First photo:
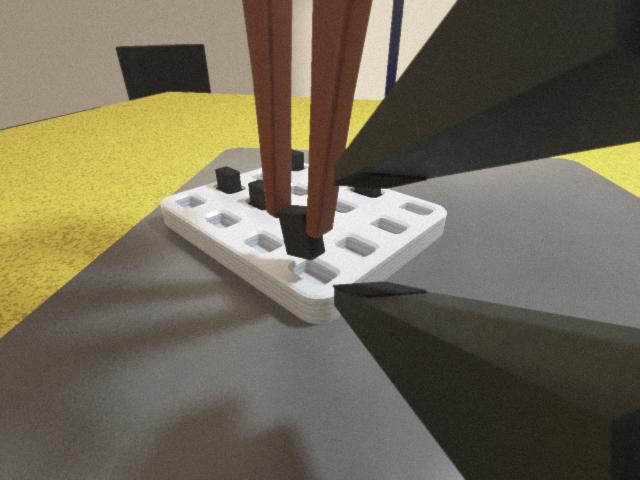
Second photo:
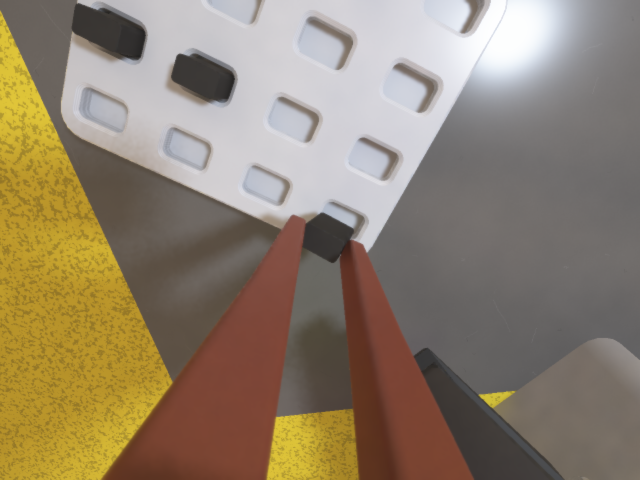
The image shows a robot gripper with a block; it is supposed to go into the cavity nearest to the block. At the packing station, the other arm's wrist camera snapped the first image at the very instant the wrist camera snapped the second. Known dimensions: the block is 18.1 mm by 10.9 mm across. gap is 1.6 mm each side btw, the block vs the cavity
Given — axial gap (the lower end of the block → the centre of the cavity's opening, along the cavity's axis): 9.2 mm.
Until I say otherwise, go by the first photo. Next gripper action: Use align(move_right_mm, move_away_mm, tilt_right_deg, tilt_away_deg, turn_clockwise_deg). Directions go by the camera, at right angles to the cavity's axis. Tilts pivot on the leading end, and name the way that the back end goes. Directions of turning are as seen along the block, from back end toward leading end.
align(3.8, -0.6, 9, -10, 1)
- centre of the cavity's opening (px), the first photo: (314, 269)
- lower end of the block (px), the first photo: (305, 253)
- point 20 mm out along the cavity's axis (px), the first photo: (313, 234)
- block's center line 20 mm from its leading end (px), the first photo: (298, 213)
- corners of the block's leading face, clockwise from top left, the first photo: (285, 254), (301, 246), (327, 251), (311, 261)
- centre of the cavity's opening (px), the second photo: (341, 222)
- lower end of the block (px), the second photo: (333, 230)
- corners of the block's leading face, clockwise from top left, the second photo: (320, 210), (355, 229), (345, 249), (311, 230)
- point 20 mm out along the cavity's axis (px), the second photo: (341, 237)
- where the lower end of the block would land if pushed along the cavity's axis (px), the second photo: (333, 223)
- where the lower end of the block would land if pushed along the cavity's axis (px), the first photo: (306, 268)
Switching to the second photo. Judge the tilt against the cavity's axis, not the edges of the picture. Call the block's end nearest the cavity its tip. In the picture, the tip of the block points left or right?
right
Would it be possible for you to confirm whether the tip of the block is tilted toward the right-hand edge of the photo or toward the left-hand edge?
It is tilted toward the right-hand edge.
